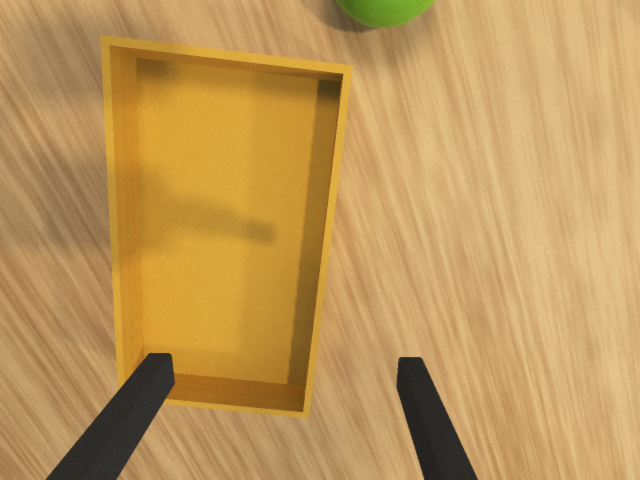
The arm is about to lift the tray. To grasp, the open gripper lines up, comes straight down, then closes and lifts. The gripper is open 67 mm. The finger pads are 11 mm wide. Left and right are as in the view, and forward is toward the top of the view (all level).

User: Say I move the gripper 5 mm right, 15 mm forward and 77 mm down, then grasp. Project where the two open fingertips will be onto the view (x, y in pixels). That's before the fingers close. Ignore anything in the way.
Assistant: [244, 246] and [377, 248]

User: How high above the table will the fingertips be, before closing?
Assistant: 40 mm

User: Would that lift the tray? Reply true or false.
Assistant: false

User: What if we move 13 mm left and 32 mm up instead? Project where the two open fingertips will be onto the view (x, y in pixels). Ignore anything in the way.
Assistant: [56, 457] and [366, 462]

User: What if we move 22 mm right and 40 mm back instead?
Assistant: [253, 470] and [454, 473]

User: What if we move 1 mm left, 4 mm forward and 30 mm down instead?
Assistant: [203, 310] and [378, 313]

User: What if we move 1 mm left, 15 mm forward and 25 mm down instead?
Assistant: [196, 288] and [382, 291]
